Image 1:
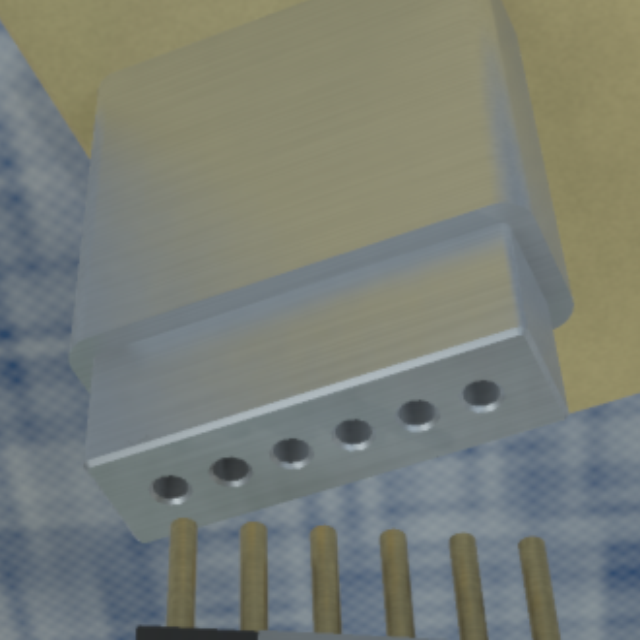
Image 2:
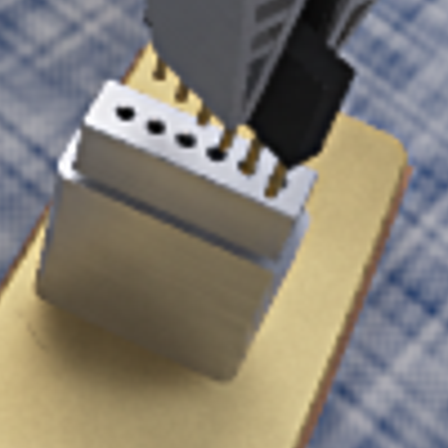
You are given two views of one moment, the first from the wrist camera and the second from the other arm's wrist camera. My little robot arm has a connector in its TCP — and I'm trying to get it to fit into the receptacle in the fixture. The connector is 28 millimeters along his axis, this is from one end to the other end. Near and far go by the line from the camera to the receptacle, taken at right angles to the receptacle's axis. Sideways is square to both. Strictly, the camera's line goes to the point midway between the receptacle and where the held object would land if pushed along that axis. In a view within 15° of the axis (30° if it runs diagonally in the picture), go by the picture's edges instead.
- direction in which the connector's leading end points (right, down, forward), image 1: [0.01, -0.59, 0.80]
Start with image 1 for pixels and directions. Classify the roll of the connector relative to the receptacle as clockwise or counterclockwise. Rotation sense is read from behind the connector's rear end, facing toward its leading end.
clockwise
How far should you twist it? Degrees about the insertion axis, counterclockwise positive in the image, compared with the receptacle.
+28
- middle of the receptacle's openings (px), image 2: (201, 146)
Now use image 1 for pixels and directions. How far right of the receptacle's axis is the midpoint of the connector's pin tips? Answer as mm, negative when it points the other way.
2.3
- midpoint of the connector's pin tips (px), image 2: (213, 133)
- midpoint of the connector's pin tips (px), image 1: (358, 535)
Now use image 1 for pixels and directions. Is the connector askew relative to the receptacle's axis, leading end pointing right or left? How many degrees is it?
0 degrees
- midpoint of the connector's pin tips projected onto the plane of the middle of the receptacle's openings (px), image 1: (353, 461)
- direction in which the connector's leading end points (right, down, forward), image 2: [-0.08, 0.57, 0.82]
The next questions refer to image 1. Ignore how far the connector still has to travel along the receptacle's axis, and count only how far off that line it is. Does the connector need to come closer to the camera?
Yes.
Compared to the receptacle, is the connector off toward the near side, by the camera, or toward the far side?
Toward the far side, 2.1 mm.
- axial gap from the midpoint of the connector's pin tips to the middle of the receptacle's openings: 7.1 mm
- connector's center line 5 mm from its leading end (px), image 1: (361, 592)
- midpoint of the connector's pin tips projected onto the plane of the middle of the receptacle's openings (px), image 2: (203, 162)
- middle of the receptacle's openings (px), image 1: (322, 444)
